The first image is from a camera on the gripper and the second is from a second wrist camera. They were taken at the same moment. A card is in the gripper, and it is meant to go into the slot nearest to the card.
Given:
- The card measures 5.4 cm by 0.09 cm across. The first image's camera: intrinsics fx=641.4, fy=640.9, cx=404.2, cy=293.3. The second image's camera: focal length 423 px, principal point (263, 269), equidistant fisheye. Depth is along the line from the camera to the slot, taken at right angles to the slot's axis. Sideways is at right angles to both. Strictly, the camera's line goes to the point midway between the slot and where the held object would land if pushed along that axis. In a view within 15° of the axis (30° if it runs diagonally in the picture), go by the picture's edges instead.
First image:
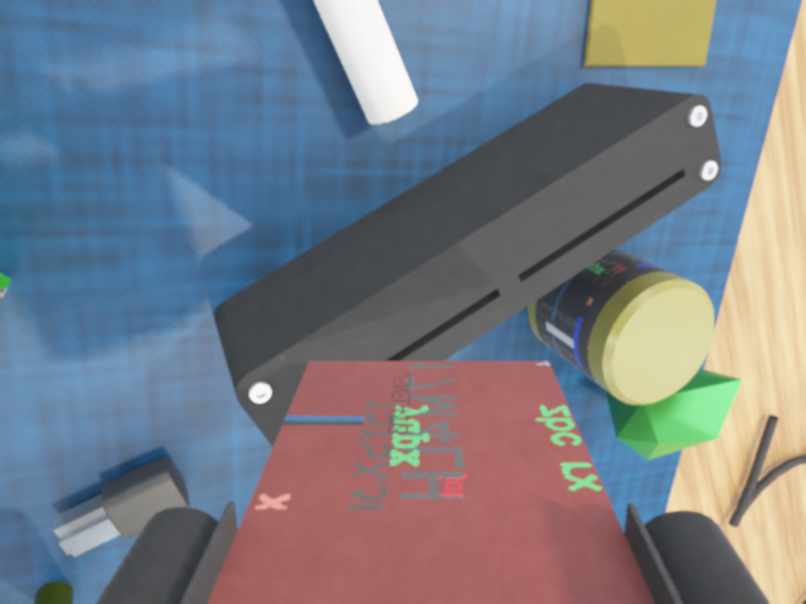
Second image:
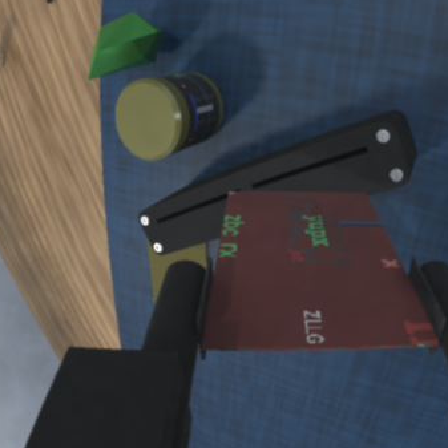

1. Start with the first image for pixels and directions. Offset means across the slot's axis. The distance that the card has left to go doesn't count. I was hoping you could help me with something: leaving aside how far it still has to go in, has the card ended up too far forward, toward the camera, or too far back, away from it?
forward
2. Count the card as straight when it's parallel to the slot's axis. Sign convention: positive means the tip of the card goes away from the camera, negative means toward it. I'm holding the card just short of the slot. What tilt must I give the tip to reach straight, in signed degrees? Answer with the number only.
-17
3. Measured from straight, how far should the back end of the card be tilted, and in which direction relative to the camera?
17°, away from the camera
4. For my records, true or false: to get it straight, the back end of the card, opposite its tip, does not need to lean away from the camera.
False
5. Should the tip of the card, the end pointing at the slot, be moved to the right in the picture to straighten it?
No
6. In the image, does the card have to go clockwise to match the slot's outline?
No.
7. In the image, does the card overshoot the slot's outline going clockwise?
Yes.
